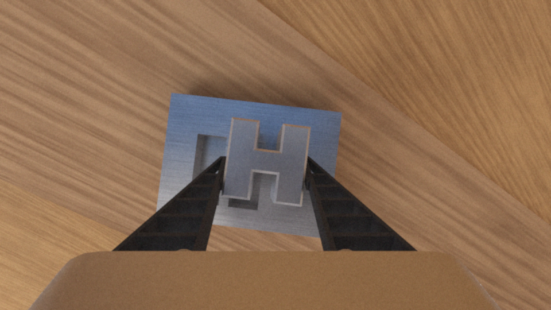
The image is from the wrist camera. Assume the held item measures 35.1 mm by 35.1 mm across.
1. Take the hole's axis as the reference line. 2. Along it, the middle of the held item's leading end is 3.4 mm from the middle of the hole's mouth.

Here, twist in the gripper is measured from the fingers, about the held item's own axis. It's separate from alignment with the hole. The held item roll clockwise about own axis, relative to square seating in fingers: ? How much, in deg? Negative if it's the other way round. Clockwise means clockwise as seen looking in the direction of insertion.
7
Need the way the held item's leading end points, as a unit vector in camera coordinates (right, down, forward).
[-0.02, 0.07, 1.00]
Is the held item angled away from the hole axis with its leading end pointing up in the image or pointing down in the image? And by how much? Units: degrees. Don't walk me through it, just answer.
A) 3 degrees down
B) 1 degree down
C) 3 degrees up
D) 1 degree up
A
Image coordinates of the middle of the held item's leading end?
(264, 164)
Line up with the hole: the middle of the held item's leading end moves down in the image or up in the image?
down
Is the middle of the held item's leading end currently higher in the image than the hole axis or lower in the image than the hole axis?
higher
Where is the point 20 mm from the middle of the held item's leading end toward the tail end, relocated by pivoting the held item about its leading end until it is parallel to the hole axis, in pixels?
(263, 165)
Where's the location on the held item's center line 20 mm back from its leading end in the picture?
(265, 162)
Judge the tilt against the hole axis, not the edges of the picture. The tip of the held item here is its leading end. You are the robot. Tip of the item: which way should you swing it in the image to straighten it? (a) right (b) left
a
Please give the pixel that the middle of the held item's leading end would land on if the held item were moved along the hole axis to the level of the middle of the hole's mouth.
(264, 164)
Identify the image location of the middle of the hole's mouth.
(227, 171)
